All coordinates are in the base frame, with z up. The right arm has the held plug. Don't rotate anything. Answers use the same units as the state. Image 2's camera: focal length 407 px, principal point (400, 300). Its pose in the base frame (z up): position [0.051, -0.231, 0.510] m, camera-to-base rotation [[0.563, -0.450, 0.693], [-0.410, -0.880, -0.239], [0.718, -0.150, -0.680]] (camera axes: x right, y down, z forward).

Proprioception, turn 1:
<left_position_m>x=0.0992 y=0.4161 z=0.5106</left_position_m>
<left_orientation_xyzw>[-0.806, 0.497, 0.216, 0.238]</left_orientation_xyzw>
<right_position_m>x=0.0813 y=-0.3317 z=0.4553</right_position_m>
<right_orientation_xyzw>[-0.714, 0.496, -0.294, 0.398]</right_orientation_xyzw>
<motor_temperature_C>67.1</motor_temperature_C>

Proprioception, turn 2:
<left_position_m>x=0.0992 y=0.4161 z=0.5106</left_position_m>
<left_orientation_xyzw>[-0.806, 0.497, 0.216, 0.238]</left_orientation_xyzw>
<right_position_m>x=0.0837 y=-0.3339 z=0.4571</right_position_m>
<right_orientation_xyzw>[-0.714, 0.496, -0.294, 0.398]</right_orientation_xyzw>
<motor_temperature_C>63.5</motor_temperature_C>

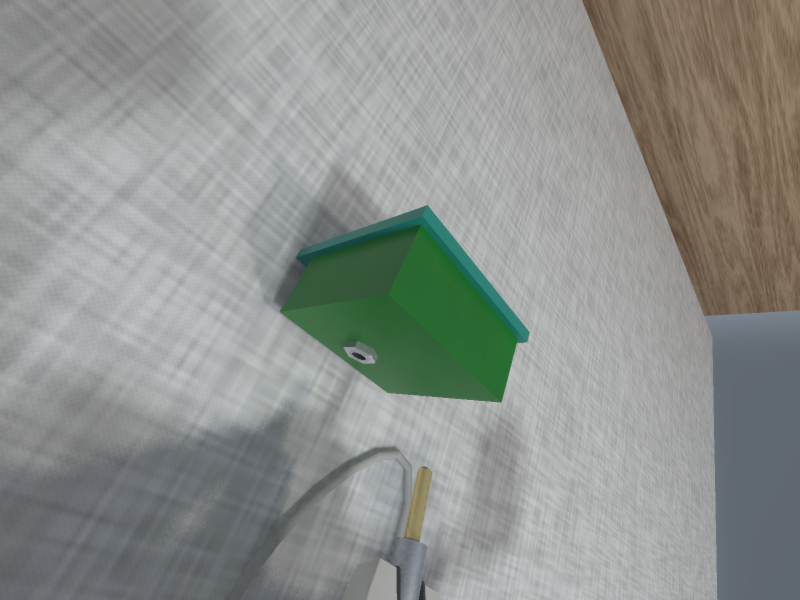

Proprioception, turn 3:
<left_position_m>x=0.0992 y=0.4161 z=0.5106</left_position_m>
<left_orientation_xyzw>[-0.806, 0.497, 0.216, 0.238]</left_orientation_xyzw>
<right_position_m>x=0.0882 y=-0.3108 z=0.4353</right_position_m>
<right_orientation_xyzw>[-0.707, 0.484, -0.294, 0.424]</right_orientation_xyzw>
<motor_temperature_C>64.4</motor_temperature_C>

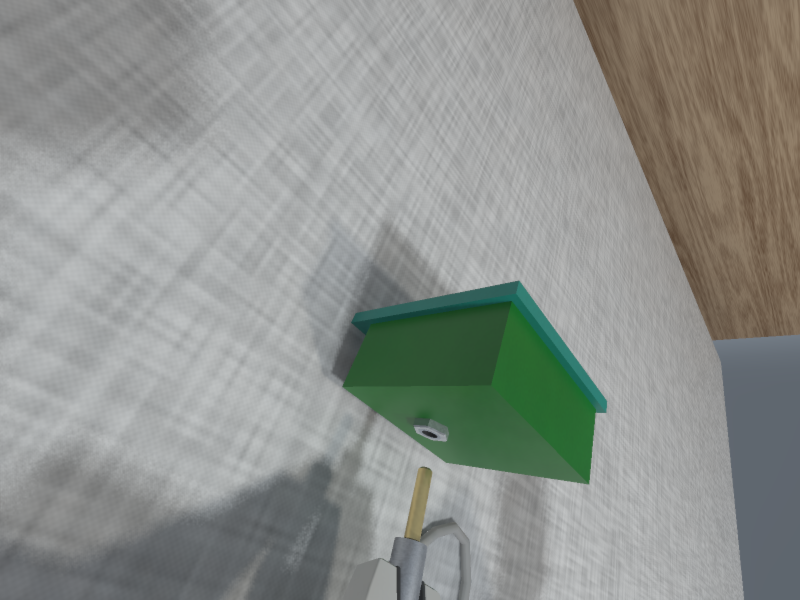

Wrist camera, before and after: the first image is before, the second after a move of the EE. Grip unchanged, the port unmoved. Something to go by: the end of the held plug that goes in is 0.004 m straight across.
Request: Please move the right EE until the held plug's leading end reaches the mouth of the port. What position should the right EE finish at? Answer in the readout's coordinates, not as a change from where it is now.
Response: x=0.0970 y=-0.3068 z=0.4328

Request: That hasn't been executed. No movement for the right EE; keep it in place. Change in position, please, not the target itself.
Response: x=0.0000 y=0.0000 z=0.0000
